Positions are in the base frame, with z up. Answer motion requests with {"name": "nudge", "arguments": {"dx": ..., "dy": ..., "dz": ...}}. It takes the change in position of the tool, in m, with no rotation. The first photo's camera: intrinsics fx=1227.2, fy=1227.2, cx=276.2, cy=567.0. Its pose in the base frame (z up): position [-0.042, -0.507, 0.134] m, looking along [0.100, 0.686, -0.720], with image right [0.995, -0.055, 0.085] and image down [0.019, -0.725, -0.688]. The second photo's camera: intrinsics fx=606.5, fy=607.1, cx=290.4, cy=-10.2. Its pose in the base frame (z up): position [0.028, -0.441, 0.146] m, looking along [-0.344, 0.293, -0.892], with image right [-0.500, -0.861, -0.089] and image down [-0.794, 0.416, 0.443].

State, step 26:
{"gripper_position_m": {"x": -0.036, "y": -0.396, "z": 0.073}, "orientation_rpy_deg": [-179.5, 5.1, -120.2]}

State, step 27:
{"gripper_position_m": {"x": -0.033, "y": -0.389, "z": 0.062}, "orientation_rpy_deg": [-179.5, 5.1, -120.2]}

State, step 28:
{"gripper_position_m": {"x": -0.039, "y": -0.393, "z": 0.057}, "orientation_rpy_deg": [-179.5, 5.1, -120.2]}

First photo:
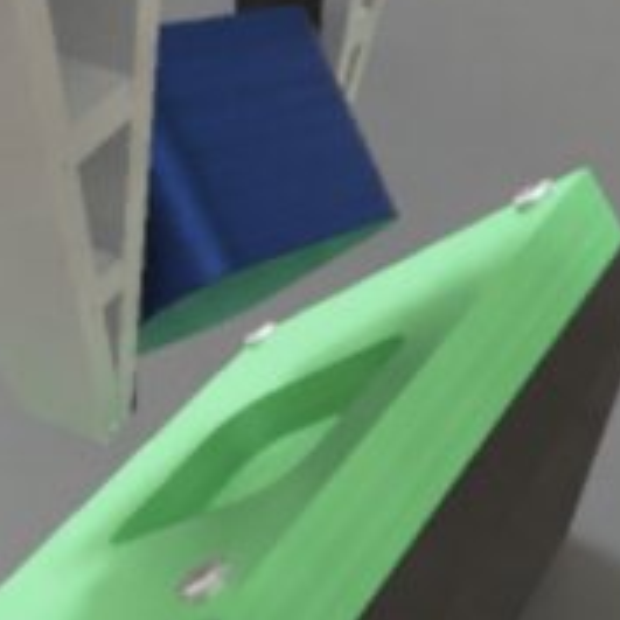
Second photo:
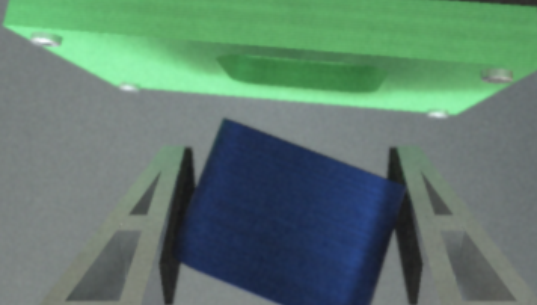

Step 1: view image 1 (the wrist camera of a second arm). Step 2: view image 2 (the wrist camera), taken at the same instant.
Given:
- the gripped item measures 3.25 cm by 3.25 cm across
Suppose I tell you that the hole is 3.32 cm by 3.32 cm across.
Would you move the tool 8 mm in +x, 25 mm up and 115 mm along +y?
{"name": "nudge", "arguments": {"dx": 0.008, "dy": 0.115, "dz": 0.025}}
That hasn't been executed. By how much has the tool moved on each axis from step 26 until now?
{"x": -0.003, "y": 0.003, "z": -0.016}
